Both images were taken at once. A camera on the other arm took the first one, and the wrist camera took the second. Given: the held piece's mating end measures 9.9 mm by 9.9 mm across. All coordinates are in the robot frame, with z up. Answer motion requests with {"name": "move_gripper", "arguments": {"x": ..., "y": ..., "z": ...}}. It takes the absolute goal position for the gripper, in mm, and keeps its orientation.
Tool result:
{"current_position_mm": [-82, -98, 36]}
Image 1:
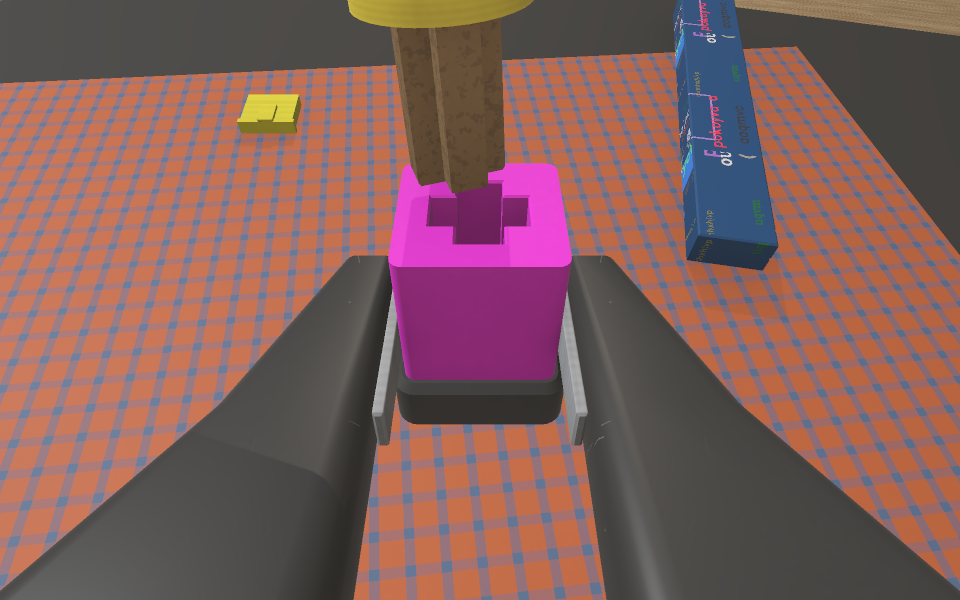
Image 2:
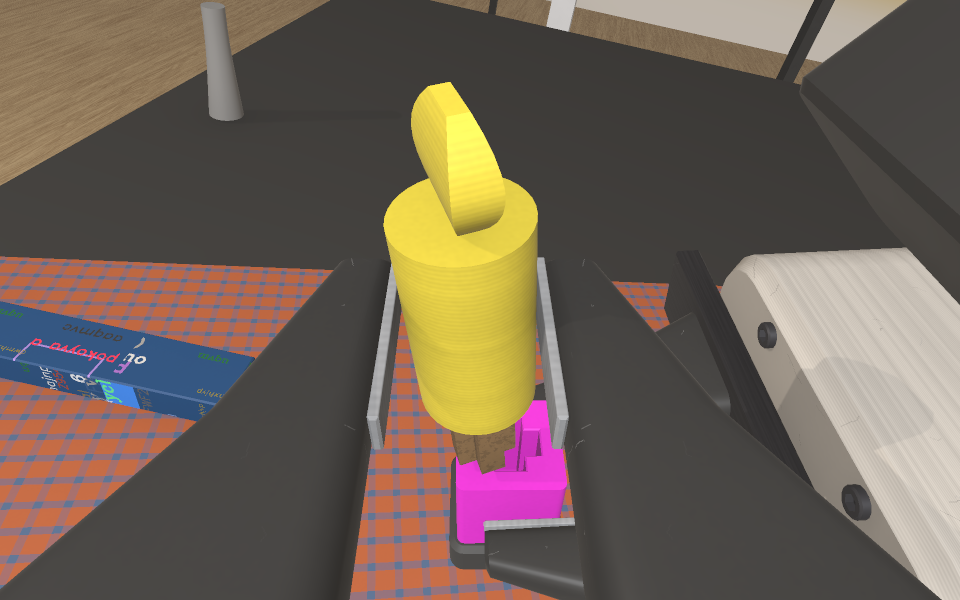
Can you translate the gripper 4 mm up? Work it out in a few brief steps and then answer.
Now at [-82, -98, 36]
Move by [0, 0, 4]
x: -82 + 0 = -82
y: -98 + 0 = -98
z: 36 + 4 = 40
Answer: {"name": "move_gripper", "arguments": {"x": -82, "y": -98, "z": 40}}
